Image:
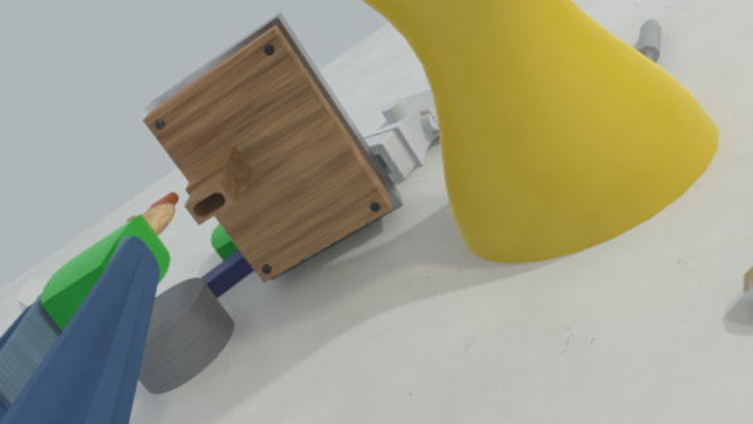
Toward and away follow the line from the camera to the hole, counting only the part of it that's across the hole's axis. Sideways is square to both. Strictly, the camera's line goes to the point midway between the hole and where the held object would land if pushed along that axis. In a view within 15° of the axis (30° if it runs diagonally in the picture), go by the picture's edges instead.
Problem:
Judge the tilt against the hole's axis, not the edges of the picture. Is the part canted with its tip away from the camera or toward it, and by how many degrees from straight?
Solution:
Tip away from the camera, 7°
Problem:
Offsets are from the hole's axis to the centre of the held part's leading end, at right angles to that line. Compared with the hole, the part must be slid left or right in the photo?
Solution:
Right
